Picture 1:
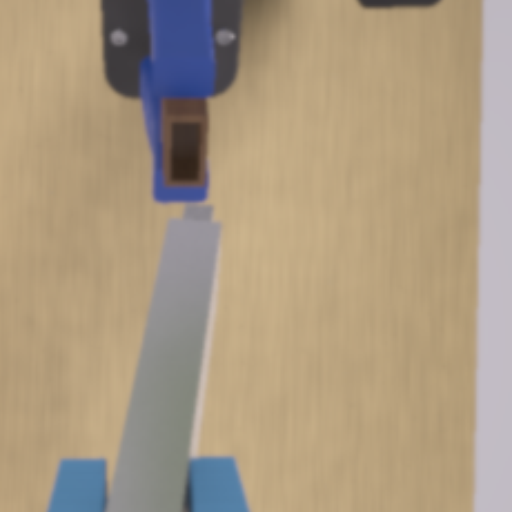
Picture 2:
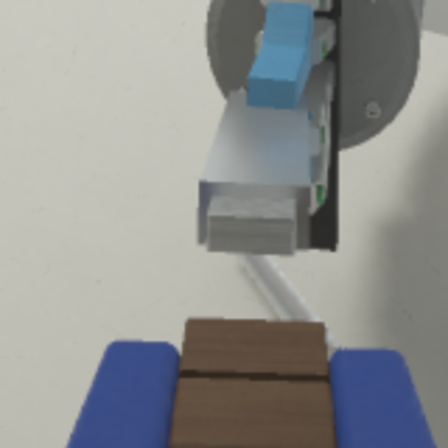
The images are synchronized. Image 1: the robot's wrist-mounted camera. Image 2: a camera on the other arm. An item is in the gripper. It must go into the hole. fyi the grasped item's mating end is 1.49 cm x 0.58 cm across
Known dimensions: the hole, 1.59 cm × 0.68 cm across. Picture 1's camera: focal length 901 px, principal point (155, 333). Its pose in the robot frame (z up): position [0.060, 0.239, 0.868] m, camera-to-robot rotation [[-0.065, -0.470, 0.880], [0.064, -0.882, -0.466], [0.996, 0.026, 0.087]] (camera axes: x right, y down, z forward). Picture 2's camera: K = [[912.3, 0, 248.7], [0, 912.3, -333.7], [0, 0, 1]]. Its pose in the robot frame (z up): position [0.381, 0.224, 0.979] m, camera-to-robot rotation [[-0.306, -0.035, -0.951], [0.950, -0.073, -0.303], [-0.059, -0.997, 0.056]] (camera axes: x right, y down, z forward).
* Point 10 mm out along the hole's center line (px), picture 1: (187, 178)

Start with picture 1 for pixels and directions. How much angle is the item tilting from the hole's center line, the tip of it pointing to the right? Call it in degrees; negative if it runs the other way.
8

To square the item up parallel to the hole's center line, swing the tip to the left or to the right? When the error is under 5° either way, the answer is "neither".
Left
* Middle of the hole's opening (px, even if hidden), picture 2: (254, 358)
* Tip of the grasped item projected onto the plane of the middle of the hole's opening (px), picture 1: (192, 156)
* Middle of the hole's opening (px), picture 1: (185, 152)

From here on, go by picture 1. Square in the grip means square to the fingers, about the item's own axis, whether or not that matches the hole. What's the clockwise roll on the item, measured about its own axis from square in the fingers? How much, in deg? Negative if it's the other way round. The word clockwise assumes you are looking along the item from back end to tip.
0
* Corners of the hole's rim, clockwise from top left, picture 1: (171, 122), (201, 121), (199, 181), (170, 181)

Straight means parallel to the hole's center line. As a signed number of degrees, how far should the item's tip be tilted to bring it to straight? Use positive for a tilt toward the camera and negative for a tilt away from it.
+3°
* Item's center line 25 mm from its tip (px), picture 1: (185, 311)
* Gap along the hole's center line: 28.0 mm

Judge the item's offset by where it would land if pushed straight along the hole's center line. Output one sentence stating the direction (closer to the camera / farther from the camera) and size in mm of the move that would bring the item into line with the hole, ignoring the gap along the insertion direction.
Move it 1.2 mm closer to the camera.

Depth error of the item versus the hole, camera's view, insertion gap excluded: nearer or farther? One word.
farther

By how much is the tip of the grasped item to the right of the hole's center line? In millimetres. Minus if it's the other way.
1.5

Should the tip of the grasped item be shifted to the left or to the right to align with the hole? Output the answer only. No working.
Left
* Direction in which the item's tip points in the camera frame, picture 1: [0.13, -0.67, 0.73]
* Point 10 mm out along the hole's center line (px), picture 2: (255, 312)
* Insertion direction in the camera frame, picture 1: [-0.01, -0.71, 0.71]
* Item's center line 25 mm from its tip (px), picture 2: (257, 187)
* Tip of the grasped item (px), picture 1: (198, 233)
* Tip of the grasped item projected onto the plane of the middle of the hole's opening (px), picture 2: (247, 345)
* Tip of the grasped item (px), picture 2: (250, 235)
